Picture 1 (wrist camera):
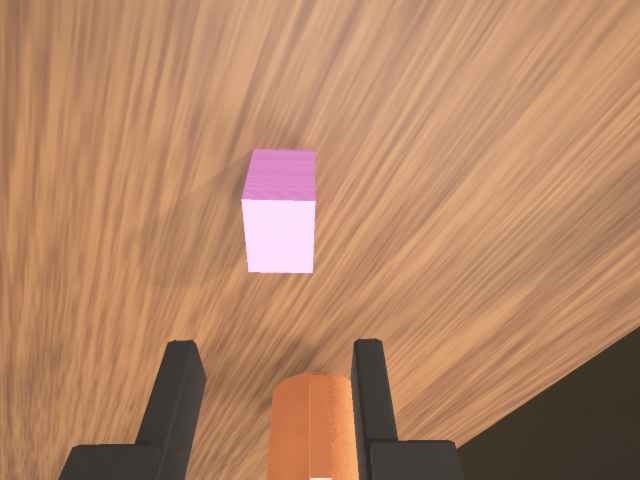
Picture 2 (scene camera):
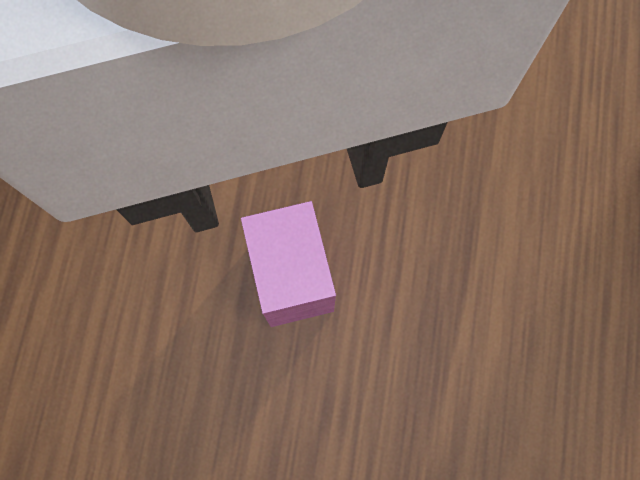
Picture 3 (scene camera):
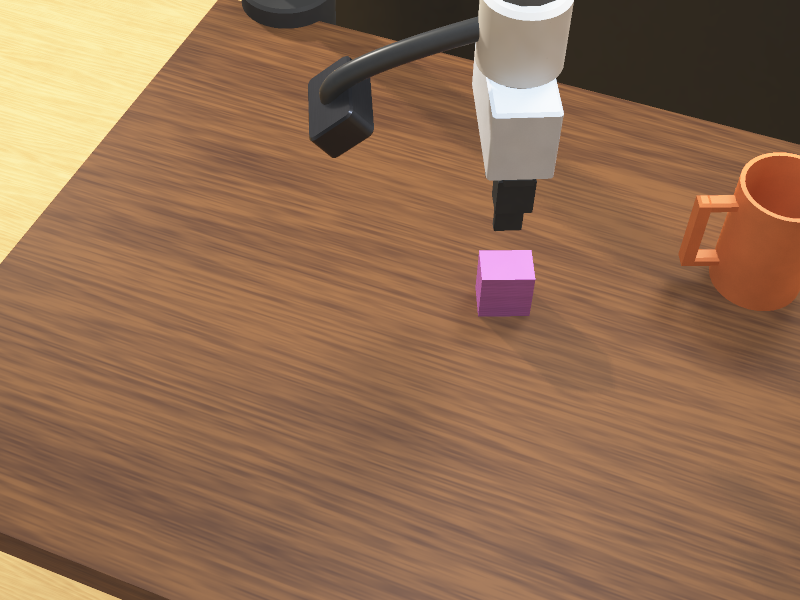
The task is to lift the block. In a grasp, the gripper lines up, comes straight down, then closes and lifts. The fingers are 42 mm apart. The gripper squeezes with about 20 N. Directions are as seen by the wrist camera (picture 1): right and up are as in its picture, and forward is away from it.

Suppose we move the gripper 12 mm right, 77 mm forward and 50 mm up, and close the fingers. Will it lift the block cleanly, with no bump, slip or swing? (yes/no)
no

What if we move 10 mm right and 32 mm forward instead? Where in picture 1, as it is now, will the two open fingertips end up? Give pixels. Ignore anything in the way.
[257, 331] and [373, 330]

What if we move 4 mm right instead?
[218, 356] and [366, 355]
